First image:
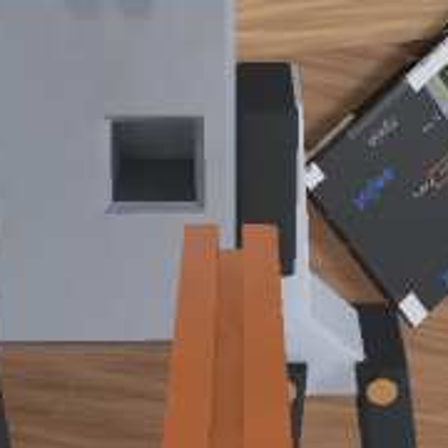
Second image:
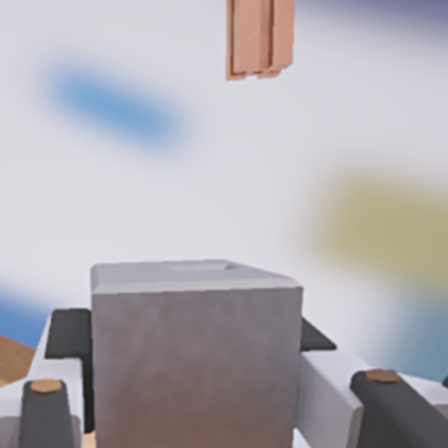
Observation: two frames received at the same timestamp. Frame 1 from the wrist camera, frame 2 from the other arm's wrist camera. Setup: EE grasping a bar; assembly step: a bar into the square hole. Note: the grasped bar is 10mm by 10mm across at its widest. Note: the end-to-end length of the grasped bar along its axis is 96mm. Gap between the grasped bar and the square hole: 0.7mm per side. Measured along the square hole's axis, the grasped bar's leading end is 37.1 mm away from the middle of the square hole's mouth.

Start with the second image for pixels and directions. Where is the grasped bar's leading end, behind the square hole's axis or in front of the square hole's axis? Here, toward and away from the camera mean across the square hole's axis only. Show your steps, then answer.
The second image: leading end at (257, 72), square hole at (203, 267)
The first image: leading end at (230, 267), square hole at (153, 164)
Let g be the gap along the axis, d the offset away from the second image's camera, and s the offset to the right in the second image
s ≈ 9.5 mm
In the second image it looks 37.2 mm out along the axis: 1.0 g + 0.08 d = 37.2
In the first image it looks 10.3 mm out along the axis: 0.32 g - 0.94 d + 0.11 s = 10.3
Solving: g = 37.0 mm, d = 2.7 mm
Answer: Behind
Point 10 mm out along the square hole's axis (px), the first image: (150, 189)
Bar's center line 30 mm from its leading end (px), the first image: (228, 389)
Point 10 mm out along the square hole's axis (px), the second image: (204, 218)
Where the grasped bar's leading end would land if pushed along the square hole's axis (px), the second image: (249, 265)
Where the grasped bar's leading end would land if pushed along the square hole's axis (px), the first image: (226, 160)
